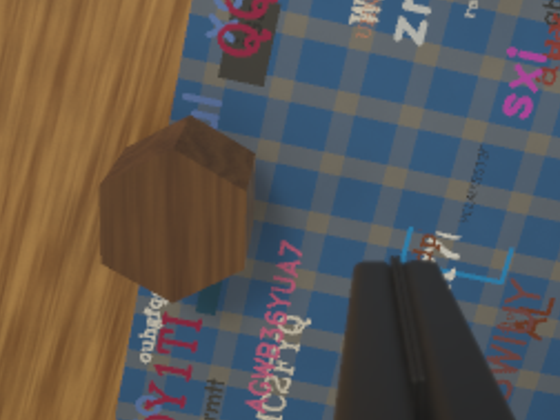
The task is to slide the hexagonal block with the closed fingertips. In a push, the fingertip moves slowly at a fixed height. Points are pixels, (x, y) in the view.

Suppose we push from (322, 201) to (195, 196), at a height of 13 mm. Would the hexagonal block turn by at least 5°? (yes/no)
no
